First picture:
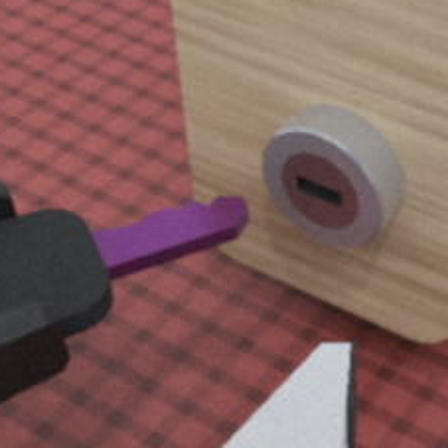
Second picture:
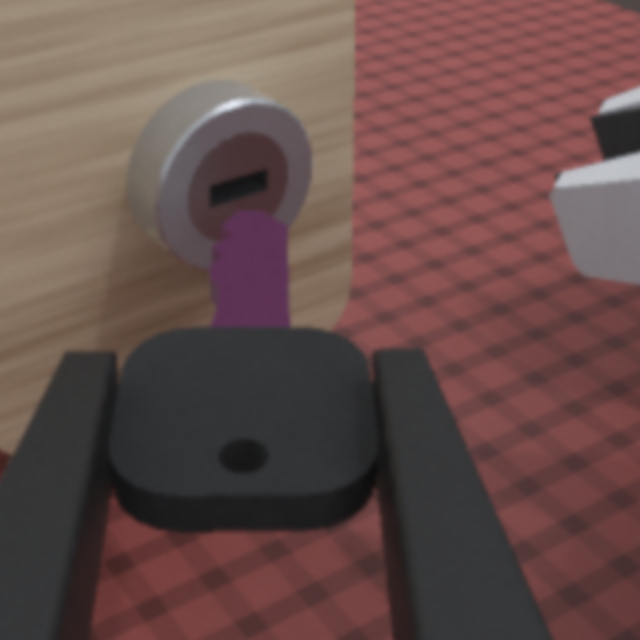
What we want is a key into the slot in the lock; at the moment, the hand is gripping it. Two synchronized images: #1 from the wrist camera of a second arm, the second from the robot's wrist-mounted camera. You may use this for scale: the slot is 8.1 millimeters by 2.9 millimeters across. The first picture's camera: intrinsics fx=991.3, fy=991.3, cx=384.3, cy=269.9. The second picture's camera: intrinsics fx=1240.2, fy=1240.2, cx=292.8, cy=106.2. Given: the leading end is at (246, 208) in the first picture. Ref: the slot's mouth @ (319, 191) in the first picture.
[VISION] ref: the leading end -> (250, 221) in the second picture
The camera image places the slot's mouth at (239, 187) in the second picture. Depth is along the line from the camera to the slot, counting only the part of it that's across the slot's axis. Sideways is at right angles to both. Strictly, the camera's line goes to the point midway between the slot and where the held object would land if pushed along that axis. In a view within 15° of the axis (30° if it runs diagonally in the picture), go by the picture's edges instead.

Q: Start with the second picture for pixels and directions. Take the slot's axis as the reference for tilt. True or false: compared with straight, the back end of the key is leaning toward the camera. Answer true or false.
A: true
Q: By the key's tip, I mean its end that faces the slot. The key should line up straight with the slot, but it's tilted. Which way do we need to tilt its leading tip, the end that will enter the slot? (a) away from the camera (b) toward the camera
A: b
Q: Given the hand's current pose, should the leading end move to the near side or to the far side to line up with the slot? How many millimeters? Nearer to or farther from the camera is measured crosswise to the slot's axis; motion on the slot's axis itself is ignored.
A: Far side, 5.4 mm
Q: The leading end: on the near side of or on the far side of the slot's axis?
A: Near side
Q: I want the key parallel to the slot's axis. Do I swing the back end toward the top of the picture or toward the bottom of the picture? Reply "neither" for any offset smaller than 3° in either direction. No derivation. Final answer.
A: Up
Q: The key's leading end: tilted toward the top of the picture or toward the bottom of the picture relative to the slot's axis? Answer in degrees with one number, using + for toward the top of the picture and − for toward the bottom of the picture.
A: 25
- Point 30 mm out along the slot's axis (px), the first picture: (198, 316)
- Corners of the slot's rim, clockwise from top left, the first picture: (297, 174), (342, 193), (342, 208), (297, 189)
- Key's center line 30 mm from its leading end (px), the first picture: (37, 276)
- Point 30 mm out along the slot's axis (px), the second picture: (400, 302)
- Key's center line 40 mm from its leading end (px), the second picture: (243, 487)
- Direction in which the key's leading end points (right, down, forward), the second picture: [-0.02, -0.43, 0.90]
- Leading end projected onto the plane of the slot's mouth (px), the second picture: (197, 182)
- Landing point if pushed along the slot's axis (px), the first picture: (289, 167)
